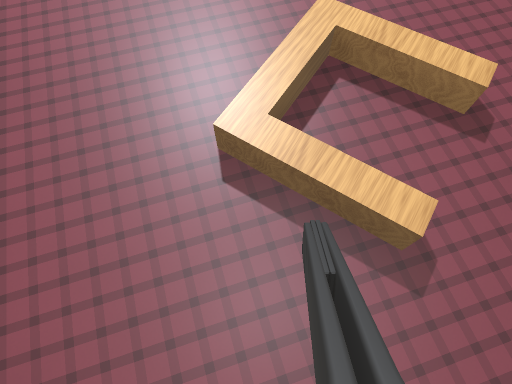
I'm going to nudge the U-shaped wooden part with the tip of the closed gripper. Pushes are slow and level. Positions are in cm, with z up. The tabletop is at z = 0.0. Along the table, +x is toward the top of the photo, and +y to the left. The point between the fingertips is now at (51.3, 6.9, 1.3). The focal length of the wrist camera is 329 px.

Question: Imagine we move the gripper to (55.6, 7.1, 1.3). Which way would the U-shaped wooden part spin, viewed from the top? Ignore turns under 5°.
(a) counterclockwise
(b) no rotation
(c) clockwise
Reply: c
